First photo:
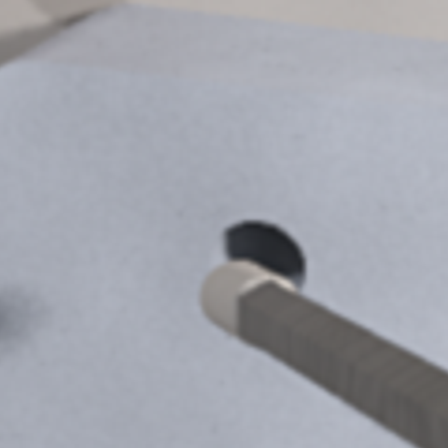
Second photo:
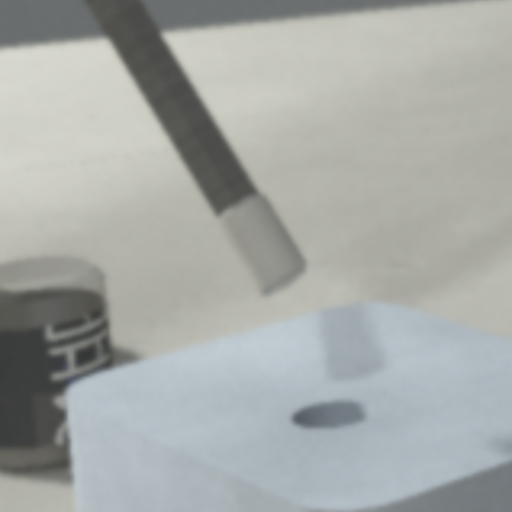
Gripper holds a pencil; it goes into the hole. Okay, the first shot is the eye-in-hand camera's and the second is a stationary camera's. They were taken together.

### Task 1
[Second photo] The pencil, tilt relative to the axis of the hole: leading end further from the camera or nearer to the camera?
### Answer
Nearer

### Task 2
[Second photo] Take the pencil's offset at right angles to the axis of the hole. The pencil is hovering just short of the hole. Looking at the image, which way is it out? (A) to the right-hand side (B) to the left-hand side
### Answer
B

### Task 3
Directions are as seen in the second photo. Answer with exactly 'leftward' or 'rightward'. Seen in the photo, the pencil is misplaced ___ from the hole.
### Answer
leftward
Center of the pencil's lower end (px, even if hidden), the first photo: (233, 294)
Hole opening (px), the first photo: (258, 265)
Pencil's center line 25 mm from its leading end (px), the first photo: (297, 331)
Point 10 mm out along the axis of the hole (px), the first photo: (235, 292)
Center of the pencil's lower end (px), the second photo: (287, 284)
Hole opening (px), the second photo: (331, 414)
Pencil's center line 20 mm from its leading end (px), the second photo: (219, 174)
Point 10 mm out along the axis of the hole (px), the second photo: (326, 351)
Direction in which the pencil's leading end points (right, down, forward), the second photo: [0.54, 0.82, -0.17]
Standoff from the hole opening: 21 mm
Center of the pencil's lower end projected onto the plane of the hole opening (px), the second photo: (297, 417)
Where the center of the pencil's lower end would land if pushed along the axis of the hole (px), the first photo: (282, 237)

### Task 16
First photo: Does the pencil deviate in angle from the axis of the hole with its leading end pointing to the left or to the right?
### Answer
Left

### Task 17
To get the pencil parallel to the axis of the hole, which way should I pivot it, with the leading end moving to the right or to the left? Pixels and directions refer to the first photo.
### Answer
Right
